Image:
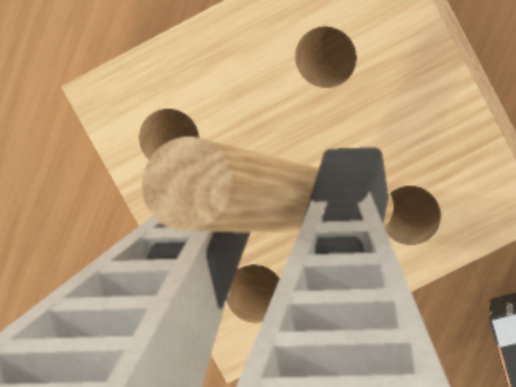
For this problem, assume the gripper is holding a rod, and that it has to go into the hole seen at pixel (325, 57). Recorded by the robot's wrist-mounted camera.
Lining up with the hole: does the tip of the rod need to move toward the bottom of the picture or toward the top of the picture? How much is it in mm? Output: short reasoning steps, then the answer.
Tip at (366, 207), hole at (325, 57)
Gap along the axis ≈ 7.6 mm
Pushed straight in, it lands at (372, 197)
Its miss has a component of 139.5 px toward the bottom of the picture
Scale that way ≈ 5.85 px/mm
Offset = 139.5 / 5.85 = 23.8 mm
Answer: Up, 23.8 mm

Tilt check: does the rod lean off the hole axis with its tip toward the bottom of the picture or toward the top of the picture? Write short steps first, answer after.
Tip at (366, 207)
50 mm back along its center line: (276, 195)
If it were straight, that would be at (306, 302)
The difference has a component of 103.3 px toward the top of the picture
At about 8.15 px/mm, that's 103.3 / 8.15 = 12.7 mm
Its tail end leans asin(12.7 / 50) = 15° that way, so its tip points toward the bottom of the picture
Answer: Down

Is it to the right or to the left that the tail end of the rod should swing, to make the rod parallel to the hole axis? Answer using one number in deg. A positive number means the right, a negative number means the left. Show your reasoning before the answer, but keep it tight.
Tip at (366, 207)
50 mm back along its center line: (276, 195)
If it were straight, that would be at (306, 302)
The difference has a component of 31.5 px to the left
At about 8.31 px/mm, that's 31.5 / 8.31 = 3.8 mm
Its tail end leans asin(3.8 / 50) = 4° that way, so its tip points to the right
Answer: 4

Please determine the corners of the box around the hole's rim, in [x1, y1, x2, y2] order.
[295, 26, 356, 88]

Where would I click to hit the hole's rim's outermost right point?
(356, 57)

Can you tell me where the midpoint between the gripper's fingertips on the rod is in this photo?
(292, 177)

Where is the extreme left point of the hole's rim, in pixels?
(294, 57)

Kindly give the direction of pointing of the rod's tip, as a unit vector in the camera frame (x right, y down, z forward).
[0.11, 0.14, 0.98]

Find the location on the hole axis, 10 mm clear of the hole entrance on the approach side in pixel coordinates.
(314, 63)

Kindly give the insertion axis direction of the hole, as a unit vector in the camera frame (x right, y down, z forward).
[0.03, -0.12, 0.99]

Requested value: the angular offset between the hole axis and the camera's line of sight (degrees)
12 degrees

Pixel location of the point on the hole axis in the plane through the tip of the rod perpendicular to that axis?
(317, 61)

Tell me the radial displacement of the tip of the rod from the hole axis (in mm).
25.0 mm
